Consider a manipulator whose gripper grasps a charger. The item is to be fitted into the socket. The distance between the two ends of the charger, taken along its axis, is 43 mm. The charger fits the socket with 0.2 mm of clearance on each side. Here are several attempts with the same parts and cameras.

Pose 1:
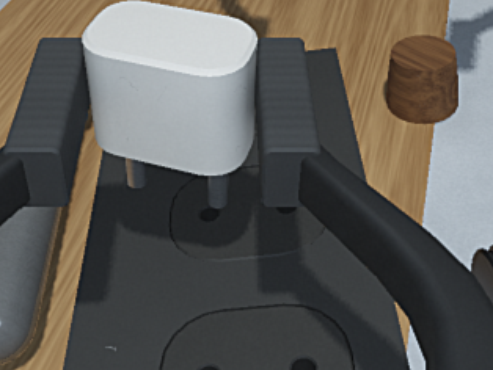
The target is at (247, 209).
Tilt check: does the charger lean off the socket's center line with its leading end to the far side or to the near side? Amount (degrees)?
3° to the far side

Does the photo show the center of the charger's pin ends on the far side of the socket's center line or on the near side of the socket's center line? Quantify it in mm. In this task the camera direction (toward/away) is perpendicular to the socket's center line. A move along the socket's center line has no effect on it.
8.2 mm to the near side

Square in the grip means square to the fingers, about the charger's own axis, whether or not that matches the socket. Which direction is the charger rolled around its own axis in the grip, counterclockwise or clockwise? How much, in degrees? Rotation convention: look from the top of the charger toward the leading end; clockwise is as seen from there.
18° clockwise
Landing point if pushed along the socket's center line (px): (190, 246)

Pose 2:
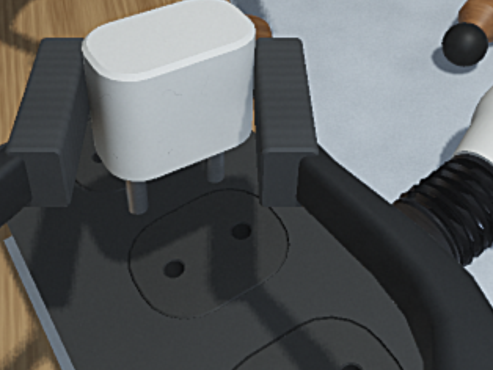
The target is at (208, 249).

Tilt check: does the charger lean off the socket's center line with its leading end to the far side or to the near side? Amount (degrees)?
4° to the near side

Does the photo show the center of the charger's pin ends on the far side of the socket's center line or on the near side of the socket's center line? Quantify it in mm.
0.6 mm to the near side

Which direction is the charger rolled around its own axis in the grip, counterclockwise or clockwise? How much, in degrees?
30° counterclockwise
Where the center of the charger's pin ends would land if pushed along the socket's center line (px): (192, 255)

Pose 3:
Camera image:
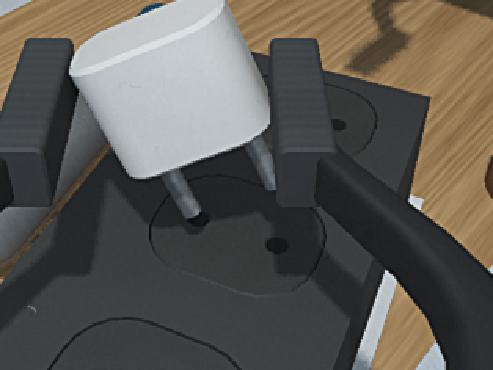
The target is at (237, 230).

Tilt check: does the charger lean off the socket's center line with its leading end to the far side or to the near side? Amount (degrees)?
11° to the near side

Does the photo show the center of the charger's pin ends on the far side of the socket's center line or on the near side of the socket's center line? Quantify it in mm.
2.4 mm to the near side

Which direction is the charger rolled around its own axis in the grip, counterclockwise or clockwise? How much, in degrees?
3° clockwise
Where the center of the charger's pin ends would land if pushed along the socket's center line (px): (233, 238)
